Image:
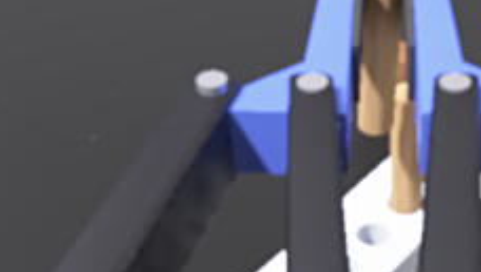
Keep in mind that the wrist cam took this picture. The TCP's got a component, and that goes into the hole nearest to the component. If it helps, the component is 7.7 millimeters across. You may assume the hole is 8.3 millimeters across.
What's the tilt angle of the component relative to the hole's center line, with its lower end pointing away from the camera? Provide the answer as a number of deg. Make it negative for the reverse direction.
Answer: 4

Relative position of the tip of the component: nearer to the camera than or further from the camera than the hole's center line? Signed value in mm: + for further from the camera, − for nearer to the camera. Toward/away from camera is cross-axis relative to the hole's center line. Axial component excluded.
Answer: 0

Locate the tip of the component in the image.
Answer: (376, 123)

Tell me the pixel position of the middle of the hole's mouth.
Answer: (374, 232)

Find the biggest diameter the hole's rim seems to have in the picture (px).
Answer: 36

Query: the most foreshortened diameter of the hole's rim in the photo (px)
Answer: 24

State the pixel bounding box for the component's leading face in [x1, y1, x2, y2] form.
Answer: [358, 111, 393, 135]

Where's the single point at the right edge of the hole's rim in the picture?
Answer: (391, 232)

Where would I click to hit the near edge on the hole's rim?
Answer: (373, 244)

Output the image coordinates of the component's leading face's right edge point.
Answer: (393, 123)

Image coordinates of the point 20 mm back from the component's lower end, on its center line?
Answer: (380, 51)

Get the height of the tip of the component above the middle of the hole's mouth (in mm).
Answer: 33

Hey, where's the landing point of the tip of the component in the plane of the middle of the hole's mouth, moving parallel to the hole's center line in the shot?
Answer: (374, 232)

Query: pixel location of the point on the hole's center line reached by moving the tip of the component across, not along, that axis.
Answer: (376, 123)

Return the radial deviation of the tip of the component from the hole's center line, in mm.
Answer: 0
